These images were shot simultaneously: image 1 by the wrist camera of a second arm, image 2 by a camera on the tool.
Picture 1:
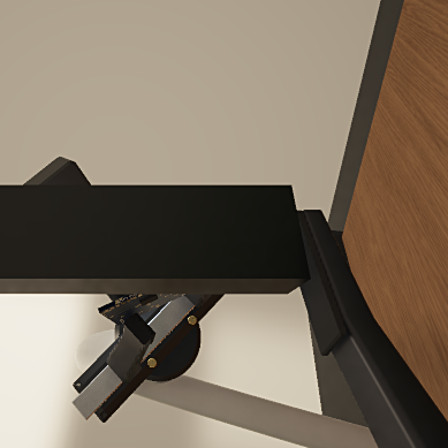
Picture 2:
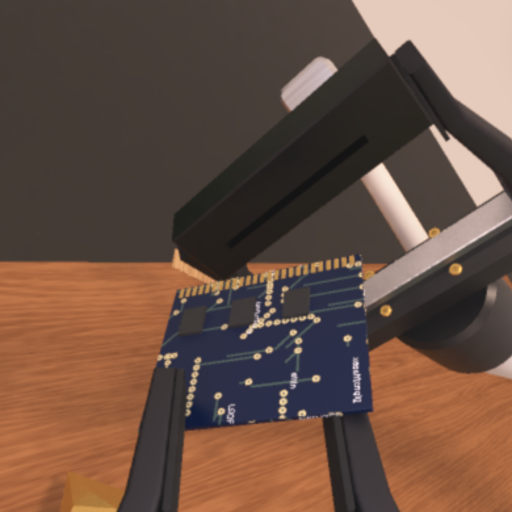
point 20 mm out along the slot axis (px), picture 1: (135, 276)
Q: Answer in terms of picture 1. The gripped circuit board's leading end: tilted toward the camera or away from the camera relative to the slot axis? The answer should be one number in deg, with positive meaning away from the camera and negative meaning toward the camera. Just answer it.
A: -6
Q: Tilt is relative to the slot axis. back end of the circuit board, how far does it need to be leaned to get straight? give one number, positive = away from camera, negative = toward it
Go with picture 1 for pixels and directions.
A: -6°
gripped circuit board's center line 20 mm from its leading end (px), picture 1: (173, 287)
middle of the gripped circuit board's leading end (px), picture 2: (264, 274)
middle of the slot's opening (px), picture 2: (291, 196)
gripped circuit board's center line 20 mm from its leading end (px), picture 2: (258, 329)
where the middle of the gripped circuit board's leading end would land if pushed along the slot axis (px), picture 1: (182, 250)
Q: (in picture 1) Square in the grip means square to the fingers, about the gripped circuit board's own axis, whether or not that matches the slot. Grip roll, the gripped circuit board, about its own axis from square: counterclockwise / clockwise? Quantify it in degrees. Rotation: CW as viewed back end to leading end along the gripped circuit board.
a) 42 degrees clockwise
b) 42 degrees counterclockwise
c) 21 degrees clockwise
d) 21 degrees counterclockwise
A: d
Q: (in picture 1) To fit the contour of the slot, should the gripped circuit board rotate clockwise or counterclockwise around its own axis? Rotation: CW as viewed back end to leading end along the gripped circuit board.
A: counterclockwise
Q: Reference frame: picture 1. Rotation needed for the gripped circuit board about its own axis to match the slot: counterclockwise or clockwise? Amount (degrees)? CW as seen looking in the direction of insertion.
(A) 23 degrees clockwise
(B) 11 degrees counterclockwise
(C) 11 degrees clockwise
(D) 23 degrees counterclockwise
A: D
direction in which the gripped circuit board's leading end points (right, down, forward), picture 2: [0.10, -0.73, 0.68]
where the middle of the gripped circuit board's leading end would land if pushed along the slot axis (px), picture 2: (257, 216)
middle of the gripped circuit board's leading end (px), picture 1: (171, 276)
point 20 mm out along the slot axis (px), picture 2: (300, 236)
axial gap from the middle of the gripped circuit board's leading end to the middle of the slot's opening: 27.4 mm
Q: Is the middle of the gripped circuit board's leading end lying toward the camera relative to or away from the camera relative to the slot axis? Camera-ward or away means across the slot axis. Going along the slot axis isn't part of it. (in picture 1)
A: away
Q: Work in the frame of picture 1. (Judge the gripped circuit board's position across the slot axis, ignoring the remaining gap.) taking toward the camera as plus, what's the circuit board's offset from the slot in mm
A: -5.6 mm
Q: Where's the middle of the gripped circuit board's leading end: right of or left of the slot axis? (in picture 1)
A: right
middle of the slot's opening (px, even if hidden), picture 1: (138, 257)
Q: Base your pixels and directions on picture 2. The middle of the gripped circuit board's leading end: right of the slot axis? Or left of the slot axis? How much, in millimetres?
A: 11.3 mm left
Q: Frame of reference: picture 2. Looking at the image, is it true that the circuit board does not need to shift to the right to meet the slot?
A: No
